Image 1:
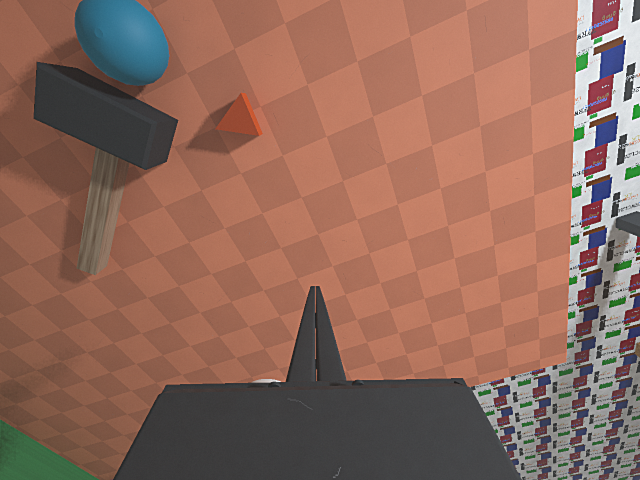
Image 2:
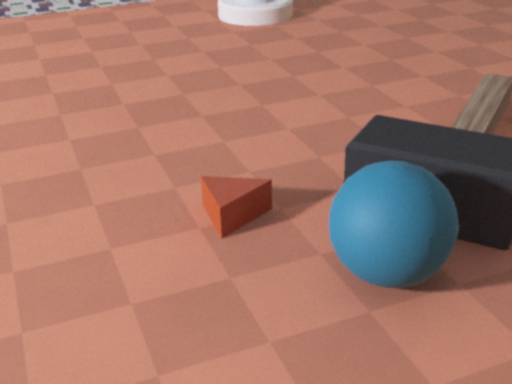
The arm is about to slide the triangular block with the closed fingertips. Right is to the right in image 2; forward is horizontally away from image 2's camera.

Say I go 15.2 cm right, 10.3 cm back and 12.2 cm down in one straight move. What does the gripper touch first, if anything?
The mallet
